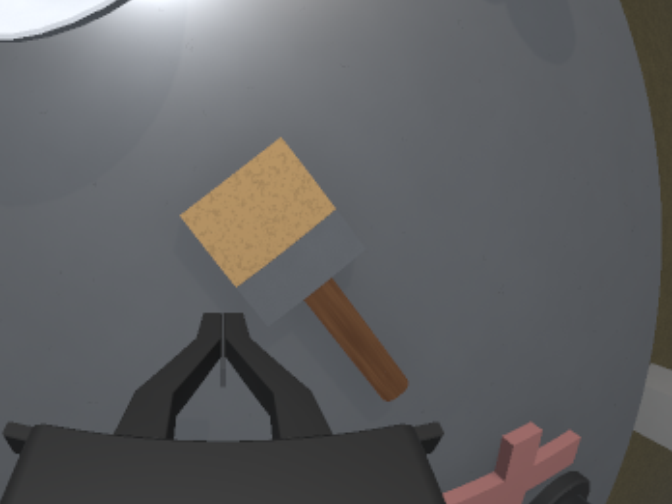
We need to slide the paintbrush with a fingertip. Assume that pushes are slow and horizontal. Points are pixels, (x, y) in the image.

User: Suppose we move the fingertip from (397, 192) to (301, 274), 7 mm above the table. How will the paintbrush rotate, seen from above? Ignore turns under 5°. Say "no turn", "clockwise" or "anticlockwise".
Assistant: no turn
